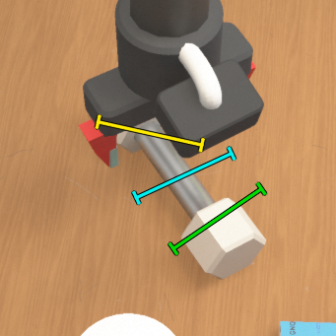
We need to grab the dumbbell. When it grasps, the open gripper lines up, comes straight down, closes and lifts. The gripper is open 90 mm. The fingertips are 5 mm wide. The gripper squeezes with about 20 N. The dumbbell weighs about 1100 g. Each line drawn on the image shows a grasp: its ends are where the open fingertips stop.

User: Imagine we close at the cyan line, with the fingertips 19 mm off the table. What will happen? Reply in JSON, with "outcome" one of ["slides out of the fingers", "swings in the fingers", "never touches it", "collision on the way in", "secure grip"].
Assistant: {"outcome": "secure grip"}
